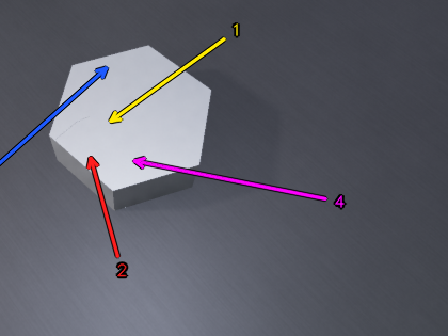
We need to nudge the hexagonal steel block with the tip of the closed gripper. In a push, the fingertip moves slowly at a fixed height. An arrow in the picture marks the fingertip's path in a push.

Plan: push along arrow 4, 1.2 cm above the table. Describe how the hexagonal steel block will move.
It slides, and turns clockwise by about 25° (seen from above).
